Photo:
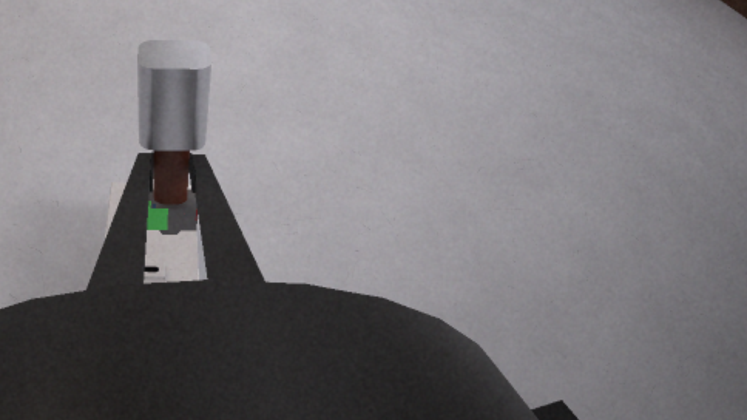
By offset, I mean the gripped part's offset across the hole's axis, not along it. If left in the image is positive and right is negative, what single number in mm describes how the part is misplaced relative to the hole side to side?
-8 mm
